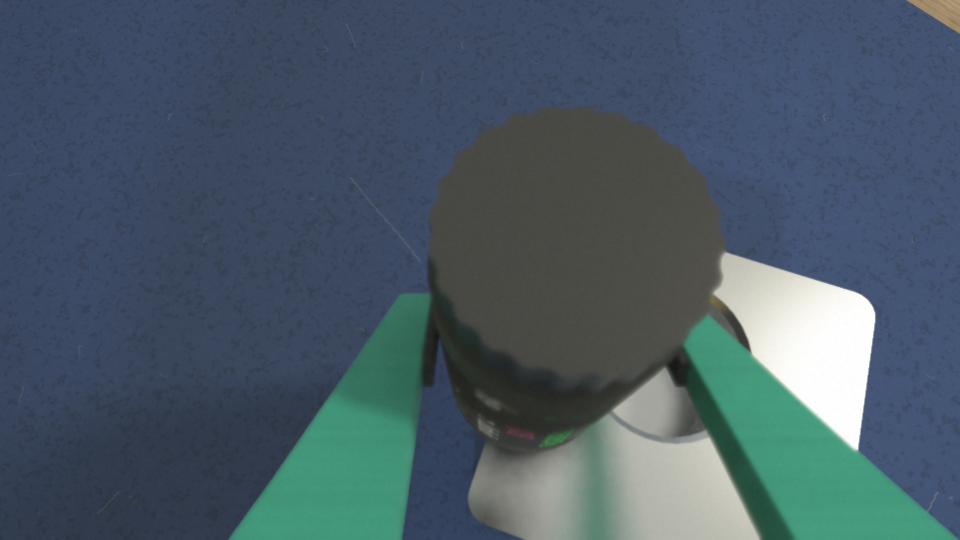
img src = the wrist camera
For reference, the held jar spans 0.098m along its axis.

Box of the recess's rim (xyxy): [589, 282, 746, 436]
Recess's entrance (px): x=667, y=355
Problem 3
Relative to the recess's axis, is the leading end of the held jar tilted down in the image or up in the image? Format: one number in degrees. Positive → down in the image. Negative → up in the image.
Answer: 0
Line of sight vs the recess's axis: 21°
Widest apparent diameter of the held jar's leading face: 143 px
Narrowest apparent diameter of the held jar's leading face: 138 px
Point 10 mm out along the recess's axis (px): x=677, y=347
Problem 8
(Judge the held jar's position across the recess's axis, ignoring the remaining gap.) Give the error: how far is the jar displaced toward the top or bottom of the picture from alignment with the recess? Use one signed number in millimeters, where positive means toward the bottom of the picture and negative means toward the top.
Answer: +5.4 mm
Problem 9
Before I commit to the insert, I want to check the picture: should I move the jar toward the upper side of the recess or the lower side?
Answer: Move it toward the upper side in the picture.
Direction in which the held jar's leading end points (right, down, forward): [0.00, 0.36, 0.93]
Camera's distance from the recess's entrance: 19.6 cm
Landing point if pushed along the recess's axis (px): x=527, y=374
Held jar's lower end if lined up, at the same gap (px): x=669, y=354
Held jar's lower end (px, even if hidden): x=528, y=372
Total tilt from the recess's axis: 0°
